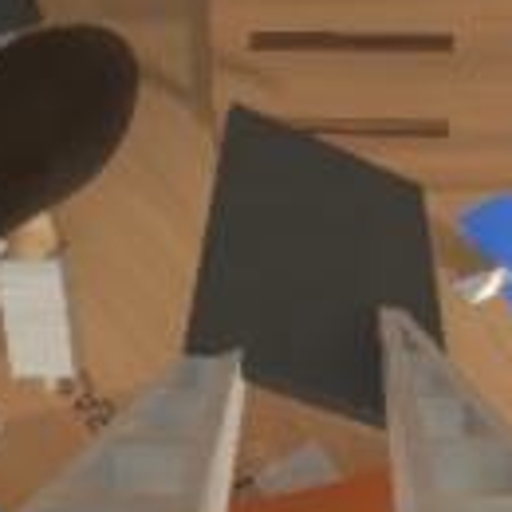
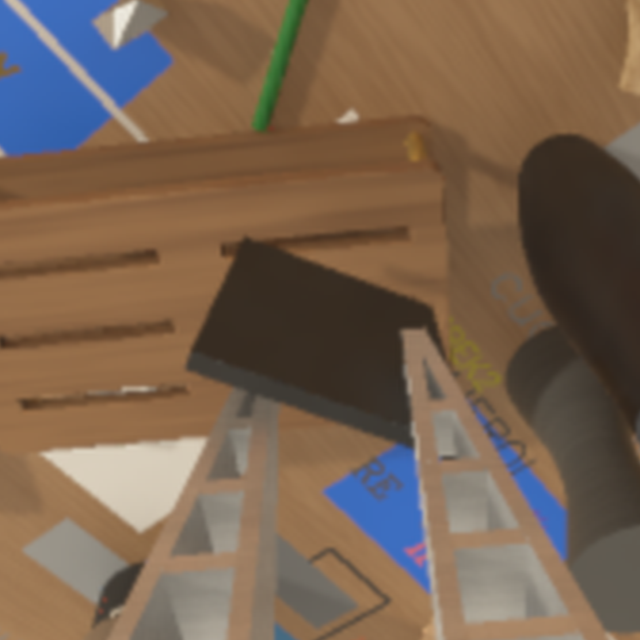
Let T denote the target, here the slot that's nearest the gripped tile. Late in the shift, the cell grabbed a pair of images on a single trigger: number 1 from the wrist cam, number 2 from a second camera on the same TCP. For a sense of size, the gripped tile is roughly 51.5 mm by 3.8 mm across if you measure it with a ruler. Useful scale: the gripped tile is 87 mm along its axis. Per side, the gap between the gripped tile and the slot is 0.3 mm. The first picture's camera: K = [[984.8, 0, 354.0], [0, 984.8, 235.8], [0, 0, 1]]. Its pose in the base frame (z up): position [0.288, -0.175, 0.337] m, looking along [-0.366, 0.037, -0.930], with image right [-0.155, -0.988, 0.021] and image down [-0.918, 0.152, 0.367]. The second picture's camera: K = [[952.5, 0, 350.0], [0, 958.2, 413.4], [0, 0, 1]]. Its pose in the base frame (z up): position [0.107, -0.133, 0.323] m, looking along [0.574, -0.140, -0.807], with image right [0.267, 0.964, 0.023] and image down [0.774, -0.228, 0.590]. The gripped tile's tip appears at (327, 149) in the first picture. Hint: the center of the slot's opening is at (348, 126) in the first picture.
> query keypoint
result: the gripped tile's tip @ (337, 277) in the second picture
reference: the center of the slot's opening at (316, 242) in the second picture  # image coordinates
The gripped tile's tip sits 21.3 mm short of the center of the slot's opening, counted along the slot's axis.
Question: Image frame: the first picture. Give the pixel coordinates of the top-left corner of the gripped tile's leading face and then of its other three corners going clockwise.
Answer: (233, 100), (422, 184), (415, 195), (227, 113)
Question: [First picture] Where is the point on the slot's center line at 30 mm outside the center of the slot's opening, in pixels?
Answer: (350, 160)
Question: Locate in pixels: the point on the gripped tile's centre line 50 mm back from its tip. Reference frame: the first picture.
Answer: (326, 272)
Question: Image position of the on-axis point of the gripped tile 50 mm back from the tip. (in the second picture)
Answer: (333, 340)
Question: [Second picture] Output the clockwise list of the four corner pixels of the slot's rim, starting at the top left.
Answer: (221, 244), (410, 226), (411, 241), (223, 258)
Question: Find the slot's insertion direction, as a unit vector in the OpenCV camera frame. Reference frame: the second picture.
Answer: [-0.02, -0.59, 0.81]
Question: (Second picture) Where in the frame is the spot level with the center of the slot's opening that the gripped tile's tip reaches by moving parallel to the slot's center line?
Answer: (336, 240)
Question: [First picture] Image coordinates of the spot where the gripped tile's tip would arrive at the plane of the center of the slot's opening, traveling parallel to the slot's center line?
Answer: (327, 126)
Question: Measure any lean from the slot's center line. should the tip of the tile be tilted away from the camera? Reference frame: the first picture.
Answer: yes
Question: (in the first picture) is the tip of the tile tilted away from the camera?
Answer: no
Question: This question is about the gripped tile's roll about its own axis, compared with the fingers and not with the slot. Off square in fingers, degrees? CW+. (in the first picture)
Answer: +26°
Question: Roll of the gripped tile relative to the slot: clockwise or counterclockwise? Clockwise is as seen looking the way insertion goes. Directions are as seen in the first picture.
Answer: Clockwise
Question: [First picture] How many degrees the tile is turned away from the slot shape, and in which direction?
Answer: 26° clockwise
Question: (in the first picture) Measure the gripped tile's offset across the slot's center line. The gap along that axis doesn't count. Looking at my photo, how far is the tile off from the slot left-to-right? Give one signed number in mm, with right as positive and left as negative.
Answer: -6 mm
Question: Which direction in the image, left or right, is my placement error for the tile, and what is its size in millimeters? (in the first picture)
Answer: Left, 6 mm
